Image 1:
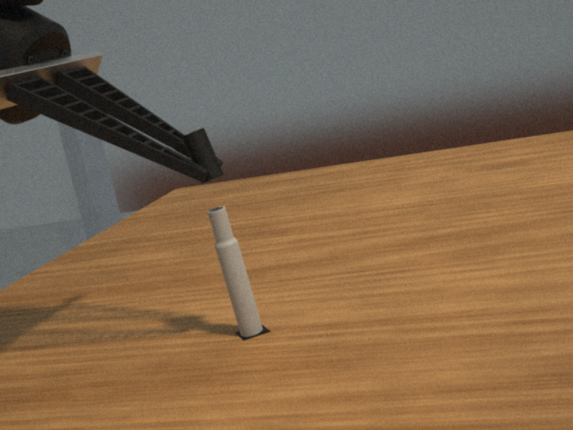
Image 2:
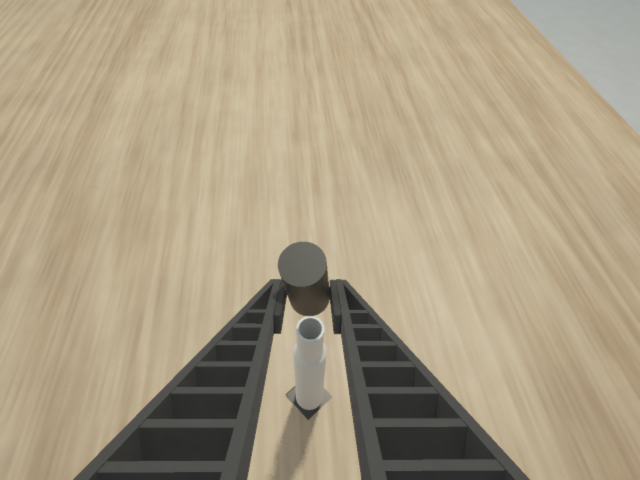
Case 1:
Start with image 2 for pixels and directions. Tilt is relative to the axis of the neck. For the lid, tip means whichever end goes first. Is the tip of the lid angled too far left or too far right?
Too far right

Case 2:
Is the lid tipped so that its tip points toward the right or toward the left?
Its tip points toward the right.

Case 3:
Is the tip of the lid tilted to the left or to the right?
The tip is tilted to the right.

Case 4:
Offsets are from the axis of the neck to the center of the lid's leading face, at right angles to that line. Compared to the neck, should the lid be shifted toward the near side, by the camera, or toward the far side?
Toward the near side, 3 mm.

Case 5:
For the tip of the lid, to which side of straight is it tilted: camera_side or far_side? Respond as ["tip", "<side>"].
["tip", "far_side"]
